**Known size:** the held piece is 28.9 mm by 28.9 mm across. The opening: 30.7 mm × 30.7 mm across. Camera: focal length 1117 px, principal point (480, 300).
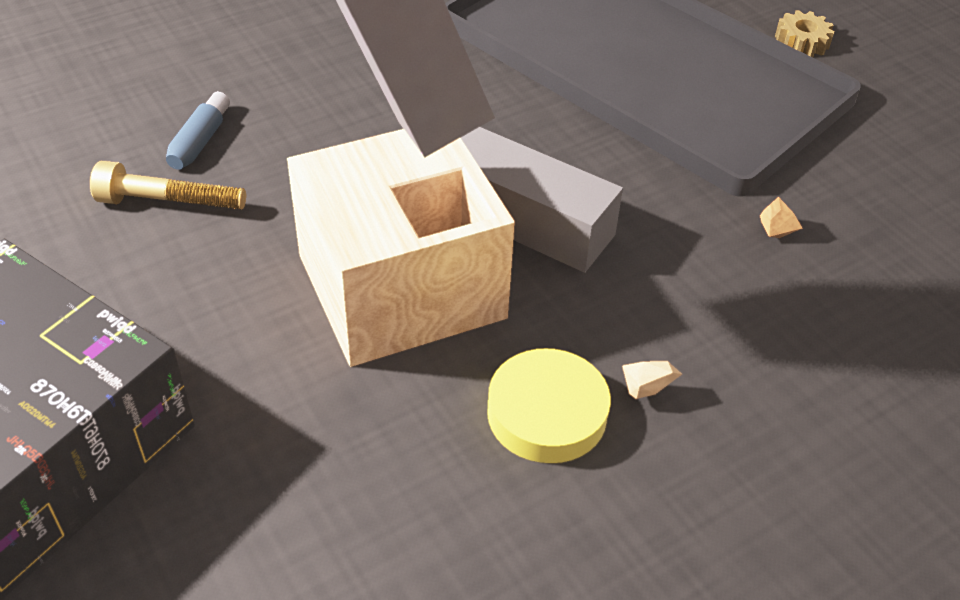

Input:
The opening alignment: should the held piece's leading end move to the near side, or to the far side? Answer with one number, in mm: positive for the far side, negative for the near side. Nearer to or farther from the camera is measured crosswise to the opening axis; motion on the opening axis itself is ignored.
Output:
3.2
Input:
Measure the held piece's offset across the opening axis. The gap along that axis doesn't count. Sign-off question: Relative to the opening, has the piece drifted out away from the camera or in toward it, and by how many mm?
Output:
In toward the camera, 3.2 mm
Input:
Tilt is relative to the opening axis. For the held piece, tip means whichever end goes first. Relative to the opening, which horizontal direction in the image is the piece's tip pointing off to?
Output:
Right
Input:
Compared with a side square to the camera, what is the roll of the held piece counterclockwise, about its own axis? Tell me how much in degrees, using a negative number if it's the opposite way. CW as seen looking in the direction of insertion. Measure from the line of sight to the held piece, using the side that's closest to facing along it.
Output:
7
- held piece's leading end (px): (445, 119)
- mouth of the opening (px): (441, 201)
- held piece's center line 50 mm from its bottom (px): (391, 5)
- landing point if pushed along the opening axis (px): (444, 206)
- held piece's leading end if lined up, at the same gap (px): (441, 114)
